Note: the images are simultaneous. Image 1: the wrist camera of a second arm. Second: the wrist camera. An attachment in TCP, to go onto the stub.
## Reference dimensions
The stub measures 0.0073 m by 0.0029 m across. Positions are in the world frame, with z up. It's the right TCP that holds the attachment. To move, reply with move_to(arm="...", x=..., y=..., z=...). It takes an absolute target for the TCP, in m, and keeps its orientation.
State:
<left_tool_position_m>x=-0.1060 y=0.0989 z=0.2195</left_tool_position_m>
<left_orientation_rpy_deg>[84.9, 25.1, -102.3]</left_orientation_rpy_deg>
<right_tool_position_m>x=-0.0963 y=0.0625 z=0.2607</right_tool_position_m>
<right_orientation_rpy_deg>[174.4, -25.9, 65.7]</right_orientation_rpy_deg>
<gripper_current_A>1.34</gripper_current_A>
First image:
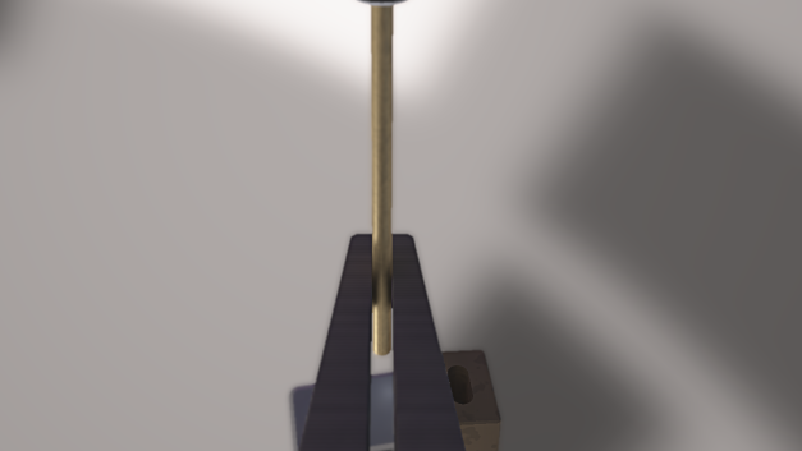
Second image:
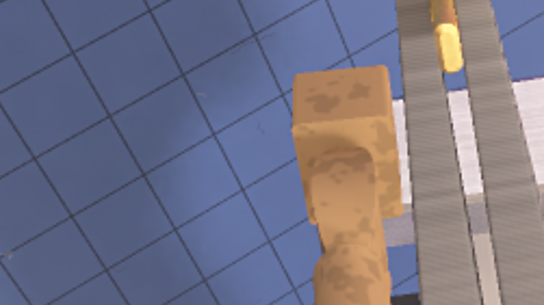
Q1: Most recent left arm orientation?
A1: [84.9, 25.1, -102.3]
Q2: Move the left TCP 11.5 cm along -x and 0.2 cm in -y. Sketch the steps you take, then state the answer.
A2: Now at x=-0.1060 y=0.0989 z=0.2195
Move by x=-0.1150 y=-0.0020 z=0.0000
x: -0.1060 - 0.1150 = -0.2210
y: 0.0989 - 0.0020 = 0.0969
z: 0.2195 + 0.0000 = 0.2195
So: move_to(arm="left", x=-0.2210, y=0.0969, z=0.2195)
